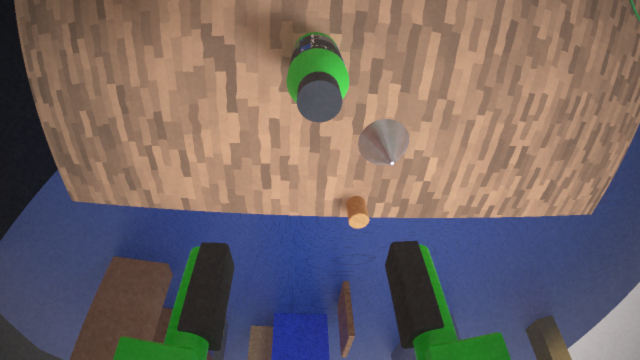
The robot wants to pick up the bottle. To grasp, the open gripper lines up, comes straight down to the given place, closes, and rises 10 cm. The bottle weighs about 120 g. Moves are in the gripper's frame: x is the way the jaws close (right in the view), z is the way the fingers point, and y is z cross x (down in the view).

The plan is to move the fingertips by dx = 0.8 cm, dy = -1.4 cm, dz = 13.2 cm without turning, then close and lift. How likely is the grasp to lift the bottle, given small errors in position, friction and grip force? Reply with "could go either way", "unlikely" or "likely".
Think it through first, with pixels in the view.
Open fingertips: [279, 88] and [361, 88]
Their height above the table: 10.3 cm
Way in: clear.
The fingers overlap it by 2.6 cm from their tips.
Width at the pads: 3.1 cm
Once gripped, the pads press on it about 25° from head-on.
Weight: about 120 g
Center of mass: [316, 69], 0.0 cm horizontally from the middle of where it's gripped
The pads can hold that.
Answer: likely
